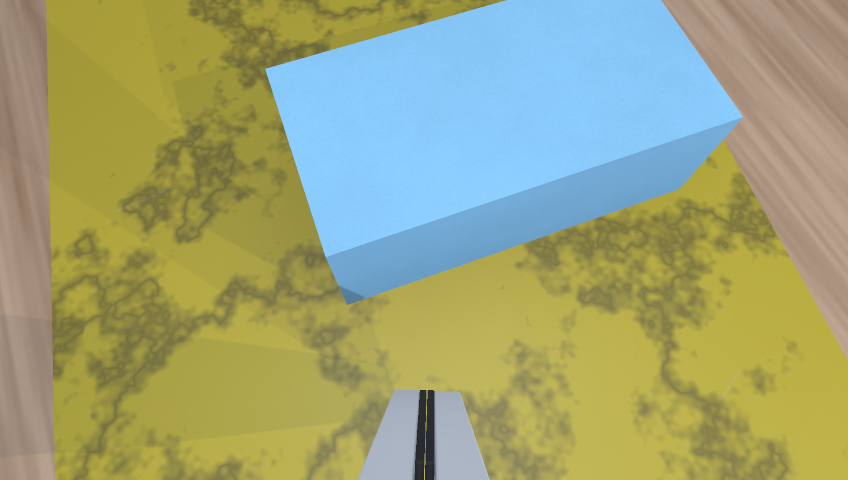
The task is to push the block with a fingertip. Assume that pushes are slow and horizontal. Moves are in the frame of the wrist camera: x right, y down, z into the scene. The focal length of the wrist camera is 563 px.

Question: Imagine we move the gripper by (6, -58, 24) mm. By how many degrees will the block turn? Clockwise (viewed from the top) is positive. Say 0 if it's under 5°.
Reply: 18
